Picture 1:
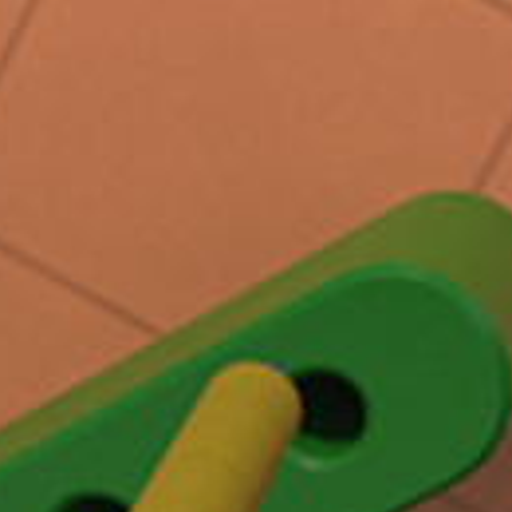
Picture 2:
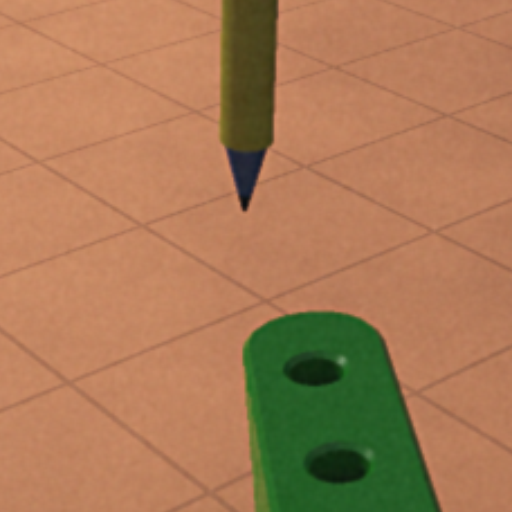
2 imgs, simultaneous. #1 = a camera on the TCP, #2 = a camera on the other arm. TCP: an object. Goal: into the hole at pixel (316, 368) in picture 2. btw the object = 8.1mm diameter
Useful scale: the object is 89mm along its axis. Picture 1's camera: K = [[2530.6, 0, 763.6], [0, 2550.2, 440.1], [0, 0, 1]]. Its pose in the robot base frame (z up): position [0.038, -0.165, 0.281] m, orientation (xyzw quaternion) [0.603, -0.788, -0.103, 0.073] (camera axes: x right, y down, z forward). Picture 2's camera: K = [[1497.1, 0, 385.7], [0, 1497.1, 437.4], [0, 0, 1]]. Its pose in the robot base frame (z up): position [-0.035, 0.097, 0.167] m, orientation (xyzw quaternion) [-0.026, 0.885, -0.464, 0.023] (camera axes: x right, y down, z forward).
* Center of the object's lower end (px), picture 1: (275, 365)
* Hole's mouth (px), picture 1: (320, 417)
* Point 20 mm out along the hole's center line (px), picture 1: (281, 471)
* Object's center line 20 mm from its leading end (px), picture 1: (233, 443)
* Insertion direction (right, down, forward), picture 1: [0.01, -0.25, 0.97]
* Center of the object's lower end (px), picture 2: (244, 210)
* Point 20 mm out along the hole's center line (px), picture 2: (310, 256)
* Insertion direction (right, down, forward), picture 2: [0.02, 0.82, 0.57]
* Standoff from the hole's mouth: 26 mm
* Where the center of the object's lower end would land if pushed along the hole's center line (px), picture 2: (255, 353)
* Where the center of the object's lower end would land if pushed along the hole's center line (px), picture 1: (327, 307)

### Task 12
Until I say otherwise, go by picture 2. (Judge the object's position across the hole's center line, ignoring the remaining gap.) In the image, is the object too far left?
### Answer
Yes

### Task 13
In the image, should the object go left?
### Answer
No

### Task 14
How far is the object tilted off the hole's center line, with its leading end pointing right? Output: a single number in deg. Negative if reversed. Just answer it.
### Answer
-5

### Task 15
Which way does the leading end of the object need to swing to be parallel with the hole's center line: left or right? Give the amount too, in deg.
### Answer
5° right

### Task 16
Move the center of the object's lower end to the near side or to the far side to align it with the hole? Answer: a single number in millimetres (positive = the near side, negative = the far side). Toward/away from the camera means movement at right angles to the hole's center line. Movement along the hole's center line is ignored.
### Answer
6

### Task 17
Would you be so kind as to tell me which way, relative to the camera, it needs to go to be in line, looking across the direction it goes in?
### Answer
Toward the camera

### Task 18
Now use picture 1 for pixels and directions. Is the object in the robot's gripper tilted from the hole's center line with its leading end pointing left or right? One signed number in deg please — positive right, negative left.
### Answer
-1
